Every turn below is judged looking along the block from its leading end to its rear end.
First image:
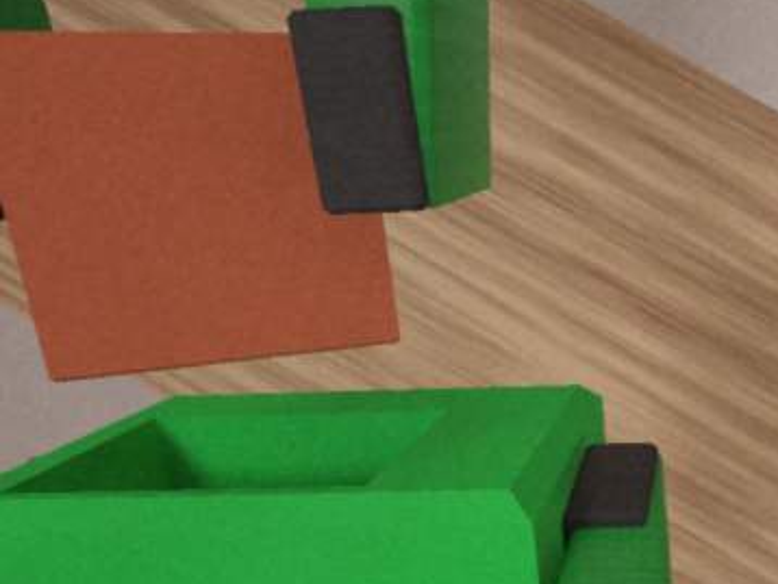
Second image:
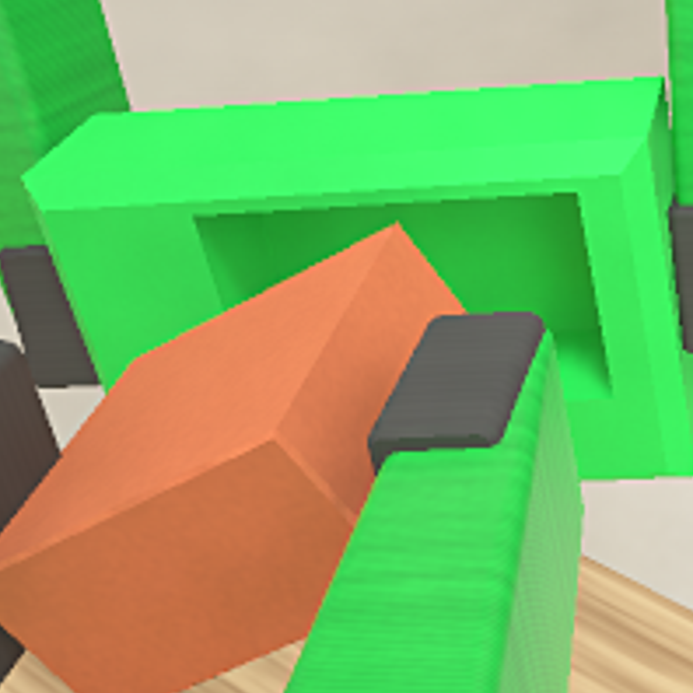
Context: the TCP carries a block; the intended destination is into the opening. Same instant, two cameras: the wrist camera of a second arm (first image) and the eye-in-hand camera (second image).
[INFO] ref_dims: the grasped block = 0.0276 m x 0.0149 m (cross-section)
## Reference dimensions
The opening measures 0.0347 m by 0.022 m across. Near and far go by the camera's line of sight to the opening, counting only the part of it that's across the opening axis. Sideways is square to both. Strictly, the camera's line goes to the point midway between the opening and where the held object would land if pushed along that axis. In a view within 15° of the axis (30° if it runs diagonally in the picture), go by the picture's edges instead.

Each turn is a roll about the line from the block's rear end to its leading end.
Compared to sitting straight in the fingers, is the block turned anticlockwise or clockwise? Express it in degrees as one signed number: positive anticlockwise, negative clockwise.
-24
